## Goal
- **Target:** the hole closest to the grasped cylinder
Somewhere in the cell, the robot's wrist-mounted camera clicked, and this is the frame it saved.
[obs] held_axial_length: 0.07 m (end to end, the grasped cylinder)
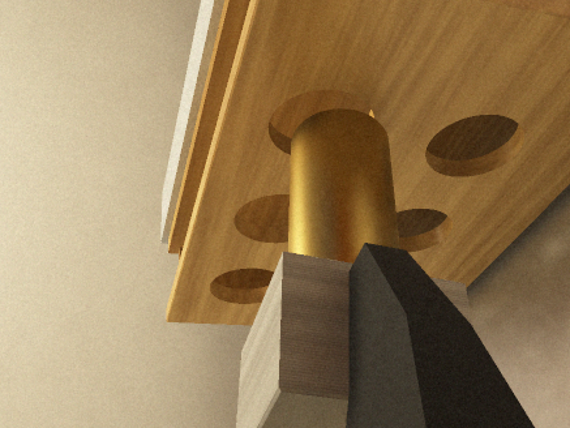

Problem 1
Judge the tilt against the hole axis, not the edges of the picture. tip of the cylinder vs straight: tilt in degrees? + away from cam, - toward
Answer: +9°

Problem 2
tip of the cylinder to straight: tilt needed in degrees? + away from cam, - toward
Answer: -9°

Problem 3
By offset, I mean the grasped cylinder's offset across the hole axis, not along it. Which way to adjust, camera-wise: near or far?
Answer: Near.

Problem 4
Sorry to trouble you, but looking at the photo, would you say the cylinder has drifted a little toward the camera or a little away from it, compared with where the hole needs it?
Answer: away

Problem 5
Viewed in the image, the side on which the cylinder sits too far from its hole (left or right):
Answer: Right

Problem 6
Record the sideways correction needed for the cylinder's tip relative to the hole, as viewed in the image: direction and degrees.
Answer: Left, 4°
